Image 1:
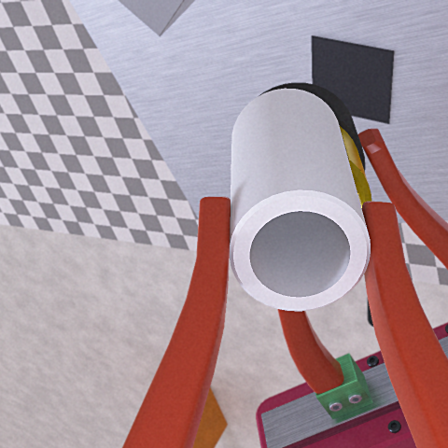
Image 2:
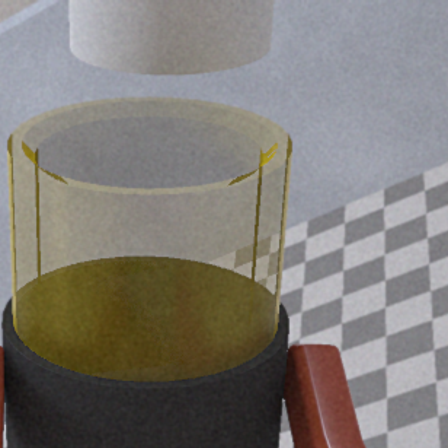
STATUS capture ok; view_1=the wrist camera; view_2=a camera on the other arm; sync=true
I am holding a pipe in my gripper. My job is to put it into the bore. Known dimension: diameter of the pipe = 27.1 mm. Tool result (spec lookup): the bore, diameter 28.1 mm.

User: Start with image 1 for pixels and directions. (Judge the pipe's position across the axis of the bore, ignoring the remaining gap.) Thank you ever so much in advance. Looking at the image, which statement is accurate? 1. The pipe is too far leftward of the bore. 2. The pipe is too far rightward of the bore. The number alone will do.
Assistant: 1
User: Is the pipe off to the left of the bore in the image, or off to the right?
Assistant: It's off to the left.
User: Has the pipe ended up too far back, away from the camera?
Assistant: No
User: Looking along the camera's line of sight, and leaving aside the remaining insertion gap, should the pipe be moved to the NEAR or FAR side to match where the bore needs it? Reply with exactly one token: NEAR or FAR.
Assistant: FAR
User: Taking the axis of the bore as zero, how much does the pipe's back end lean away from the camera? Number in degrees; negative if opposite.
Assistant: +1
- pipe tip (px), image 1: (286, 140)
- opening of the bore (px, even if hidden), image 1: (306, 207)
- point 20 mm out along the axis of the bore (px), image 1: (312, 244)
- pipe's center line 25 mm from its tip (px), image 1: (291, 184)
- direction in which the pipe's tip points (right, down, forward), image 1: [0.03, -0.51, 0.86]
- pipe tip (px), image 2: (169, 44)
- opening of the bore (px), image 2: (148, 141)
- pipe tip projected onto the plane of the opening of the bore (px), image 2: (168, 85)
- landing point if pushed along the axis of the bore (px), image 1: (284, 132)
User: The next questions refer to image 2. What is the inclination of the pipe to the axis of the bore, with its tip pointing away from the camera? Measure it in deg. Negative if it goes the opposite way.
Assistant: +1
